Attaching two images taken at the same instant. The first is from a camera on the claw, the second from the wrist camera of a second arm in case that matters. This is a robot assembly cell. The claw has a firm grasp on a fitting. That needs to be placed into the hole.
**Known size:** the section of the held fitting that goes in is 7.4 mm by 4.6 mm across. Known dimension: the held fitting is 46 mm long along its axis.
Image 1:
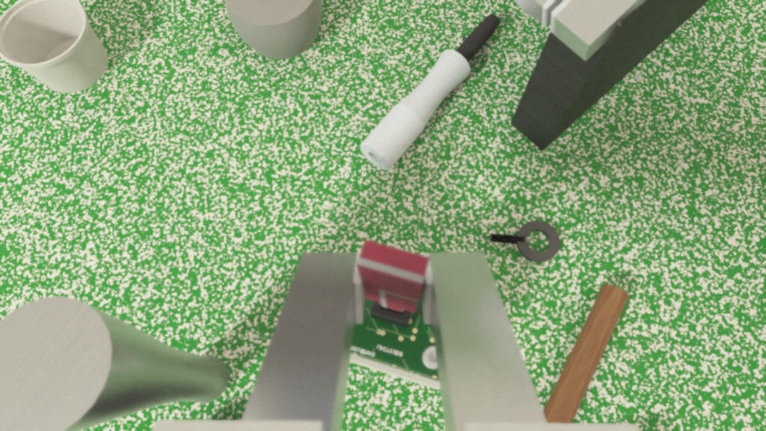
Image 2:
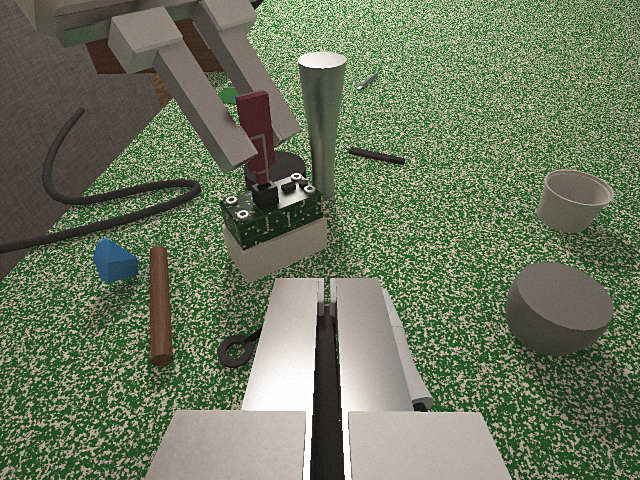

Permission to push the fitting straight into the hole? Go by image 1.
Yes. It's lined up and straight, so guide it straight in.
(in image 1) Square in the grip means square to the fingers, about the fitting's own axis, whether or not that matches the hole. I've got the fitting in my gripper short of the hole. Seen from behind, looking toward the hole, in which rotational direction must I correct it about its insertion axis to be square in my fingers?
Counter-clockwise
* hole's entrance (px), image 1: (393, 303)
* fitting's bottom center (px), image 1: (393, 301)
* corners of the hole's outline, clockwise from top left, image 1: (383, 292), (407, 299), (403, 315), (378, 307)
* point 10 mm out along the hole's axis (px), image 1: (393, 297)
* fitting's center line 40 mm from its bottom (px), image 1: (393, 268)
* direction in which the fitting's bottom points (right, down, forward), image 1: [0.02, 0.34, 0.94]
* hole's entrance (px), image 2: (263, 185)
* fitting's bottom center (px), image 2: (263, 181)
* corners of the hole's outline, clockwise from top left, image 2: (255, 186), (268, 181), (272, 185), (259, 190)
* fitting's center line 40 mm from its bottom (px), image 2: (253, 108)
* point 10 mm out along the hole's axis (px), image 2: (261, 169)
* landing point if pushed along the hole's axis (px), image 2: (263, 186)
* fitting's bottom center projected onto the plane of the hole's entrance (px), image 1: (393, 303)
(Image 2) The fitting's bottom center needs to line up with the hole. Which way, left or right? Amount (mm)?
0.0 mm
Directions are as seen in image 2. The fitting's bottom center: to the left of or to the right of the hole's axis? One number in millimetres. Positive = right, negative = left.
0.0
